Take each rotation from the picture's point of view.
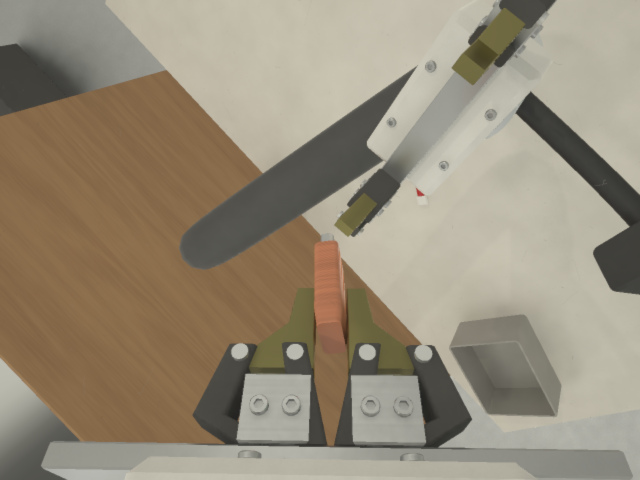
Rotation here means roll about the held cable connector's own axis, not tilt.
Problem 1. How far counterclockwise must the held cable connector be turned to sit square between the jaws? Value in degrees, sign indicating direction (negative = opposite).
-8.1
